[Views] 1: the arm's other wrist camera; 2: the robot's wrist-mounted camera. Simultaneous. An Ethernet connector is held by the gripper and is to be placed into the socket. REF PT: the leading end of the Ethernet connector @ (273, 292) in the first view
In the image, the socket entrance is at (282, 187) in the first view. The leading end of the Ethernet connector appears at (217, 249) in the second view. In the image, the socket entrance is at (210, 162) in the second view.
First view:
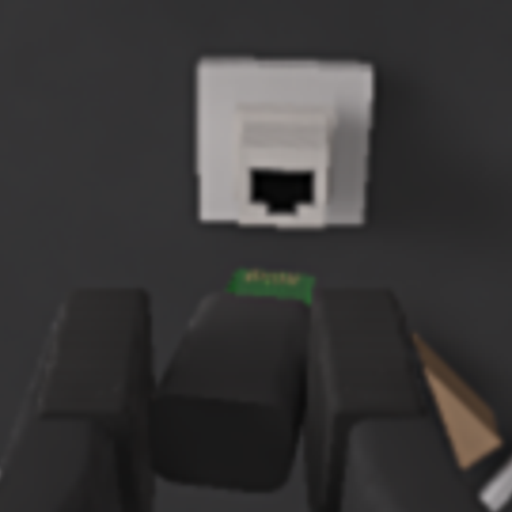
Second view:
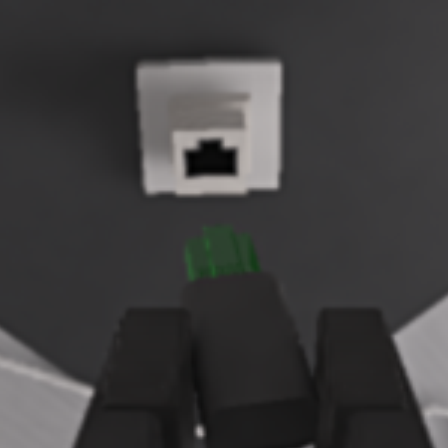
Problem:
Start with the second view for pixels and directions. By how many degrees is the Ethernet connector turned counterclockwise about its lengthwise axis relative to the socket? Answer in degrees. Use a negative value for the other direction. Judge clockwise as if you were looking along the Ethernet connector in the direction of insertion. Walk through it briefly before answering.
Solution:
Across its tip, its midline runs from (186, 253) to (248, 246)
Matched to the socket, that would run from (186, 253) to (248, 246)
So it's rolled about 0°
Answer: 0

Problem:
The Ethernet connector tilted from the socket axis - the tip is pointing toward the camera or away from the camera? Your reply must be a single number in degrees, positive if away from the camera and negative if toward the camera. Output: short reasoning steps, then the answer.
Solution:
Tip at (217, 249)
30 mm back along its center line: (246, 361)
If it were straight, that would be at (221, 347)
The difference has a component of 15.7 px away from the camera
At about 5.15 px/mm, that's 15.7 / 5.15 = 3.0 mm
Its back end leans asin(3.0 / 30) = 6° that way, so its tip points toward the camera
Answer: -6

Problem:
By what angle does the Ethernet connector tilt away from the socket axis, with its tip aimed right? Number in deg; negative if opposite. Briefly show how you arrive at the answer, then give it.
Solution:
Tip at (217, 249)
30 mm back along its center line: (246, 361)
If it were straight, that would be at (221, 347)
The difference has a component of 24.7 px right
At about 6.54 px/mm, that's 24.7 / 6.54 = 3.8 mm
Its back end leans asin(3.8 / 30) = 7° that way, so its tip points left
Answer: -7

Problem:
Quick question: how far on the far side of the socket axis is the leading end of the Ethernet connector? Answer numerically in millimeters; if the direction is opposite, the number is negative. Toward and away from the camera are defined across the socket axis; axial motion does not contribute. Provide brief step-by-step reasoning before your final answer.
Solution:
The second view: tip at (217, 249), socket at (210, 162)
The first view: tip at (273, 292), socket at (282, 187)
Let g be the gap along the axis, d the offset away from the second view's camera, and s the offset to the right in the second view
s ≈ 1.0 mm
In the second view it looks 16.3 mm out along the axis: 0.38 g + 0.92 d - 0.01 s = 16.3
In the first view it looks 16.1 mm out along the axis: 0.38 g - 0.92 d - 0.01 s = 16.1
Solving: g = 42.7 mm, d = 0.1 mm
Answer: 0.1

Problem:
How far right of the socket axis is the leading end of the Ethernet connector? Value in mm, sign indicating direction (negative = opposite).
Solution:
1.0

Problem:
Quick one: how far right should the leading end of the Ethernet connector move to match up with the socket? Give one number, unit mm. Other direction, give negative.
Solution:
-1.0
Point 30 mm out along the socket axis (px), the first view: (281, 256)
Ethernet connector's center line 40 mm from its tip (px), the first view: (224, 426)
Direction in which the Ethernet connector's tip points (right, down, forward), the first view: [0.18, -0.51, 0.84]
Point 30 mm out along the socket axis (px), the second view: (211, 219)
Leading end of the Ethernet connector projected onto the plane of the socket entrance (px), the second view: (214, 162)
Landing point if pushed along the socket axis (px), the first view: (277, 187)
